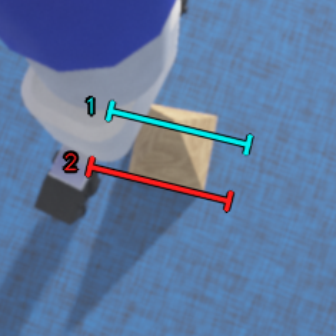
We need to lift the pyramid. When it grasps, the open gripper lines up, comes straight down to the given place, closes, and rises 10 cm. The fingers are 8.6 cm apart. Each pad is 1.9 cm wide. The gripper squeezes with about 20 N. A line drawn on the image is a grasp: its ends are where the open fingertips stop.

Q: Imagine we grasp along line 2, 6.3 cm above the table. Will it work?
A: No.
